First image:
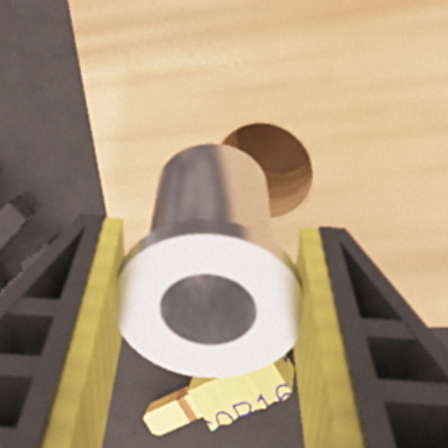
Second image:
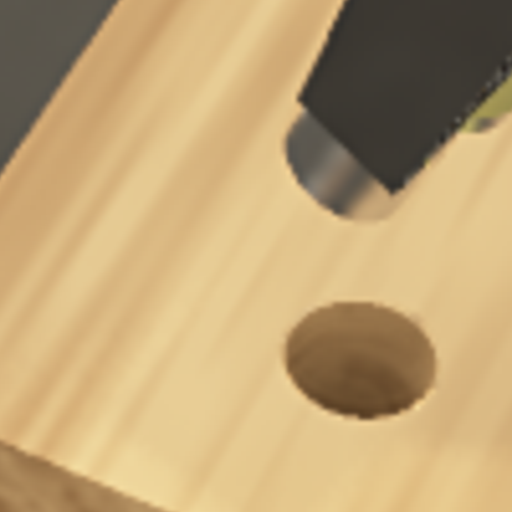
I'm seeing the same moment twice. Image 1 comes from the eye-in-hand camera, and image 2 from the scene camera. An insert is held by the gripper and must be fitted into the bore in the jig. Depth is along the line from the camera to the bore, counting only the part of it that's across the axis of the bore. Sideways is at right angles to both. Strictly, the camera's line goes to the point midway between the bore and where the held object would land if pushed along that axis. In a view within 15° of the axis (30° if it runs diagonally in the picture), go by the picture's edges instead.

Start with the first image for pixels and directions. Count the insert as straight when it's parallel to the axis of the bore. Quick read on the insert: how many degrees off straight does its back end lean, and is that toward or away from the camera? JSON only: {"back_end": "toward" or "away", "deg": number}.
{"back_end": "away", "deg": 12}
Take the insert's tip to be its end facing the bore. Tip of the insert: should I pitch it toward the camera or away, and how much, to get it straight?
Away, 12°
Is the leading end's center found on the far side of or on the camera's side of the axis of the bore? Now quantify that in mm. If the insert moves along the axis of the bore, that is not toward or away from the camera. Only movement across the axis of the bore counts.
Camera's side, 4.4 mm
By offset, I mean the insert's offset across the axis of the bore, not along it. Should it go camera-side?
No.
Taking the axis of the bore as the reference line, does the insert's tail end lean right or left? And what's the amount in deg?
Right, 16°
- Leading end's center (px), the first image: [211, 190]
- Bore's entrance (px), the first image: [262, 171]
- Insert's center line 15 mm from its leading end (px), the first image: [208, 289]
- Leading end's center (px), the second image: [344, 166]
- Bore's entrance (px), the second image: [361, 355]
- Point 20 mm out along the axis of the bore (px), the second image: [403, 215]
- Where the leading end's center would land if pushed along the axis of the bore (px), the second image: [296, 345]
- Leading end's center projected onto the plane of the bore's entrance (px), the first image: [244, 133]
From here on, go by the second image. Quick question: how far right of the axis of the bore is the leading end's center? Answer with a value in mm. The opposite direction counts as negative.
-6.7
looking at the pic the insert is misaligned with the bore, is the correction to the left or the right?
to the right
